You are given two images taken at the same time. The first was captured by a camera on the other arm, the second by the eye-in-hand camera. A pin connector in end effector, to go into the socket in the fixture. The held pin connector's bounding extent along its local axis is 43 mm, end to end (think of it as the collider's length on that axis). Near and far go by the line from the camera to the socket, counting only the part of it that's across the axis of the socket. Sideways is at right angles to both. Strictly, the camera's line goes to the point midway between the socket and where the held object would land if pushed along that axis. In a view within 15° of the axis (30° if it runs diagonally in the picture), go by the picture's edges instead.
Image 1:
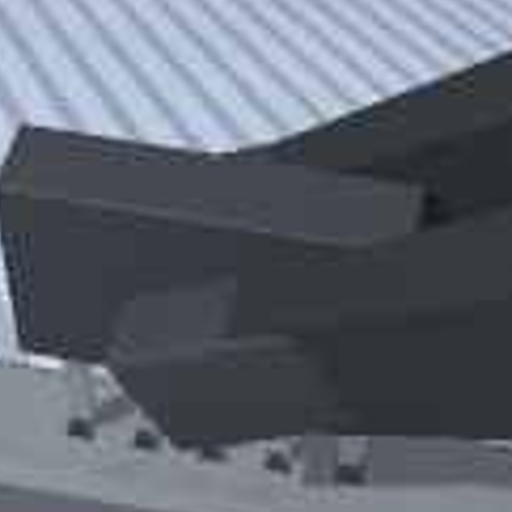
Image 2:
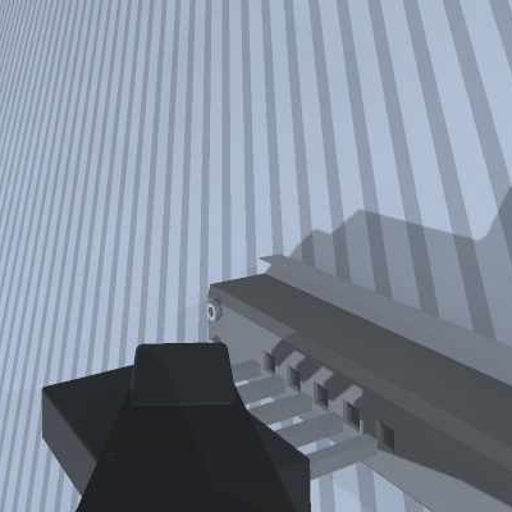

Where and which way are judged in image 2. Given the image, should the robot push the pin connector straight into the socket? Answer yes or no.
Yes. It's lined up and straight, so slide it straight in.

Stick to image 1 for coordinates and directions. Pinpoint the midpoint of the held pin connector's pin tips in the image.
(215, 433)

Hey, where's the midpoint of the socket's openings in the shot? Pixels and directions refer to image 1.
(214, 446)

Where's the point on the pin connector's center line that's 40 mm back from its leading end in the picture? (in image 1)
(211, 204)

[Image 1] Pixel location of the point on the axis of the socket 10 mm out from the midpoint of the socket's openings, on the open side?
(212, 398)

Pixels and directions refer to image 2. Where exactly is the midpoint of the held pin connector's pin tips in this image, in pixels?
(308, 401)

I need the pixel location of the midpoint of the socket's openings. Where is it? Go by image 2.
(320, 396)

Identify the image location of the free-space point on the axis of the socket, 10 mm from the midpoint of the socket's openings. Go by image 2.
(275, 410)

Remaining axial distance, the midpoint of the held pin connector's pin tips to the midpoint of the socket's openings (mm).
3.1 mm

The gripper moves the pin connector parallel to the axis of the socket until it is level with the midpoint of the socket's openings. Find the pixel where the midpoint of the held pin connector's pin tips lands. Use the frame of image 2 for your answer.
(321, 397)

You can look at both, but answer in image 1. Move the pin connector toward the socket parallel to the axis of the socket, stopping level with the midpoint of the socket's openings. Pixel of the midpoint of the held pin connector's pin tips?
(216, 447)

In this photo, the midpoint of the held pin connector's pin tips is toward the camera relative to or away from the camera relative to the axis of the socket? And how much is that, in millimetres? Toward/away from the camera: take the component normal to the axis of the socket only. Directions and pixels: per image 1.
Toward, 0.2 mm

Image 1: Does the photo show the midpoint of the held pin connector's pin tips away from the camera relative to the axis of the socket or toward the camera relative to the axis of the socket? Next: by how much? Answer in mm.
Toward, 0.2 mm
